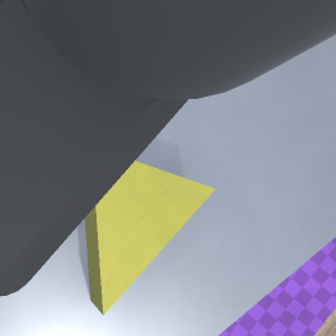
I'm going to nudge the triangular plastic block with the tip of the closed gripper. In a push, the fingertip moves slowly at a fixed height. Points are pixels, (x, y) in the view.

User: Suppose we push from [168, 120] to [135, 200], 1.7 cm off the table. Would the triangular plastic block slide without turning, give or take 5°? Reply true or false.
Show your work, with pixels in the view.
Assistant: In the view, it goes mostly down.
The center of mass is at [127, 215].
The push's line passes through the center of mass.
Pushing down, through the center of mass, slides it with almost no turn.
Answer: true
